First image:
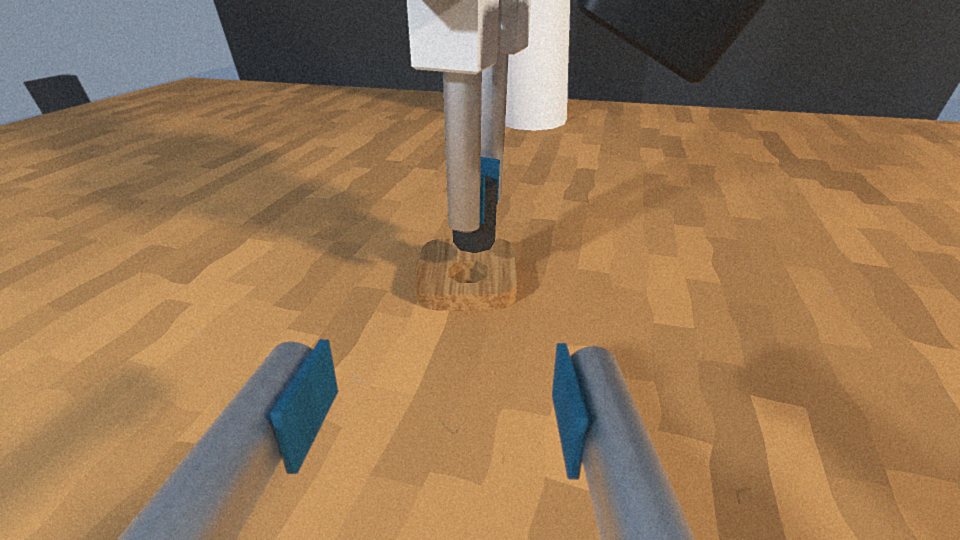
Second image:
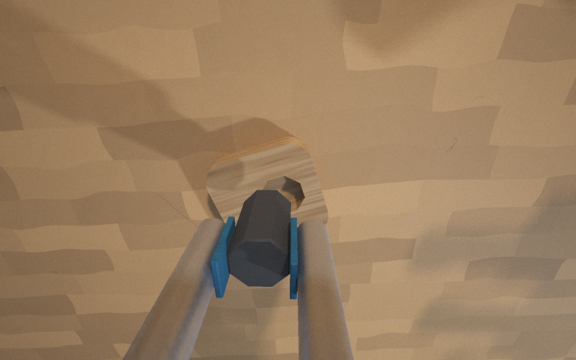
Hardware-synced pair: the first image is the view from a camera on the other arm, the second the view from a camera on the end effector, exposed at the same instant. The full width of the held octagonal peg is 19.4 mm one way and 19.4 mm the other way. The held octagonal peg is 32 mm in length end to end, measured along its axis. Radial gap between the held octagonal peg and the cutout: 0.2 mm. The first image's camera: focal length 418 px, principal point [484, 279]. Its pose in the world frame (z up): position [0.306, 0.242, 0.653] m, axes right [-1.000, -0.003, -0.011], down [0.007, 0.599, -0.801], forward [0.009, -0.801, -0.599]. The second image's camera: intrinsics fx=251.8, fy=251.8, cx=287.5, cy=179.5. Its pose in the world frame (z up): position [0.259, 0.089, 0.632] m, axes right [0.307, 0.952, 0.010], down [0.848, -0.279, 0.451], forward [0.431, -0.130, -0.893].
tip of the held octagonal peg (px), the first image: [474, 242]
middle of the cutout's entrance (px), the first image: [468, 271]
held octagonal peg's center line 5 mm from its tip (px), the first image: [474, 234]
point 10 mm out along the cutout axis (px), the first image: [467, 254]
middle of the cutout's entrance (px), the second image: [282, 196]
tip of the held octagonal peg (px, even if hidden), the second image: [267, 209]
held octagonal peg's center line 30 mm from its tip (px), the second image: [259, 260]
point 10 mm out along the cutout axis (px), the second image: [282, 207]
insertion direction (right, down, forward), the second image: [-0.01, -0.45, 0.89]
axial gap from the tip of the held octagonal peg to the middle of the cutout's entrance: 14 mm
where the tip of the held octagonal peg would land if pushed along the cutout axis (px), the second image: [269, 193]
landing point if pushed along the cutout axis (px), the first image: [474, 265]

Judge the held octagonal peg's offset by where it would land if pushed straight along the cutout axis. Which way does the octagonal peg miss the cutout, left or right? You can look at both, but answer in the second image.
left

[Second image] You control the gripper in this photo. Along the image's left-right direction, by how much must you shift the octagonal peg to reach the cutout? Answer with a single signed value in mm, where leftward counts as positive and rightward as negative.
-6 mm

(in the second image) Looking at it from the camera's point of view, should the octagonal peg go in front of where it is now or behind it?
behind

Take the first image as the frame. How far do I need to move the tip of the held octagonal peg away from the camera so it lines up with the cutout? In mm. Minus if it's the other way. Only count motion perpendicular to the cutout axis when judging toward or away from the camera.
-5

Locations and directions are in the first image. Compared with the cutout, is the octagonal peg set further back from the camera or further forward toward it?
Further back
